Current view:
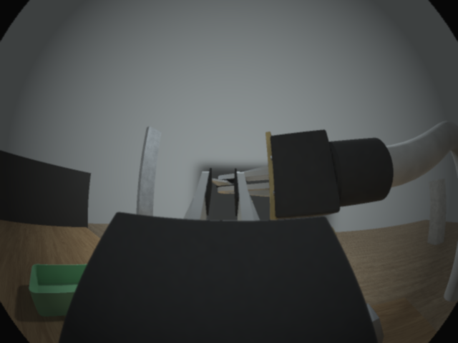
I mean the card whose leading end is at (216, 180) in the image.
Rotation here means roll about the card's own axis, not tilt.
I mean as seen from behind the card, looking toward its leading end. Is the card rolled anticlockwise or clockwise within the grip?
Anticlockwise
